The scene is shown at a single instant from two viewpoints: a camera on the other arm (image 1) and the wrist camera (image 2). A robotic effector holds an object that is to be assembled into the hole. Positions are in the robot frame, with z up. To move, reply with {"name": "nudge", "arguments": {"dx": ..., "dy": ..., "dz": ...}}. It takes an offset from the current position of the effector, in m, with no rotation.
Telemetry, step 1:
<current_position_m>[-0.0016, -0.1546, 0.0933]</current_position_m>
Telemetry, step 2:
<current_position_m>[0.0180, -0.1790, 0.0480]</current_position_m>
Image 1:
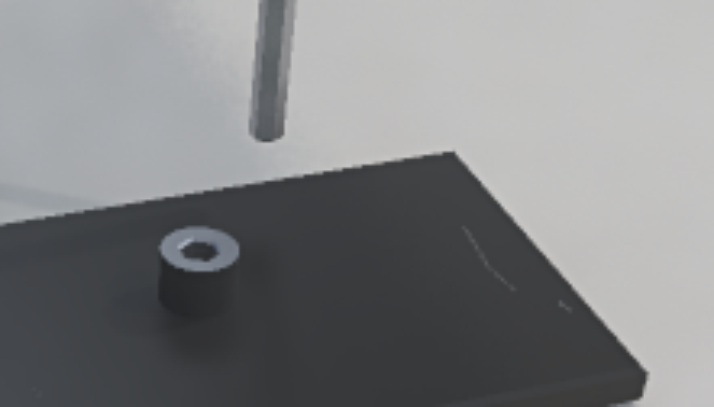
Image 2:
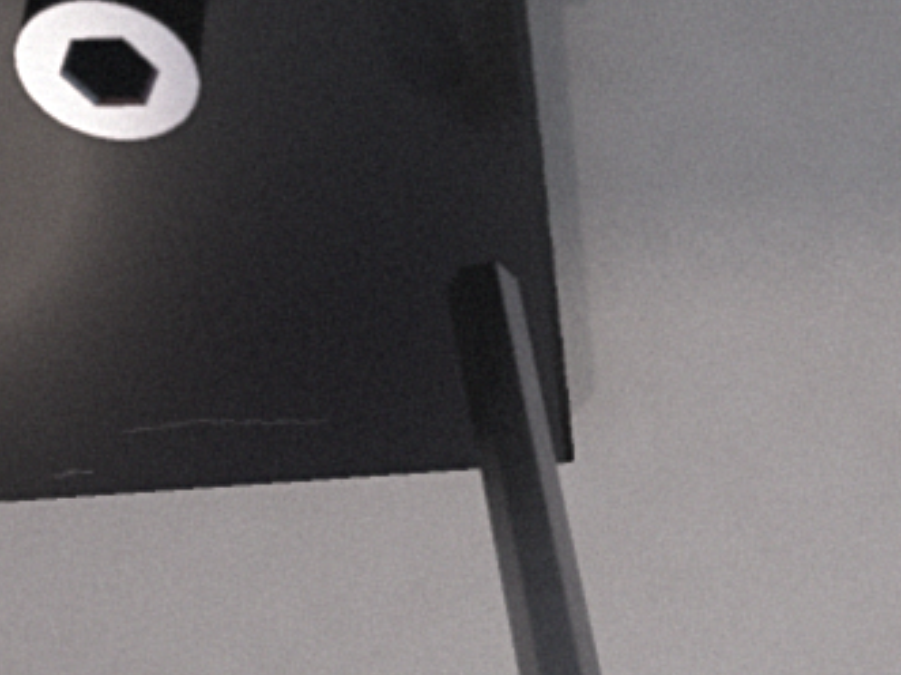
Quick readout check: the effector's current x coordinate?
0.0180
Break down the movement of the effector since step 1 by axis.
[0.0196, -0.0244, -0.0453]
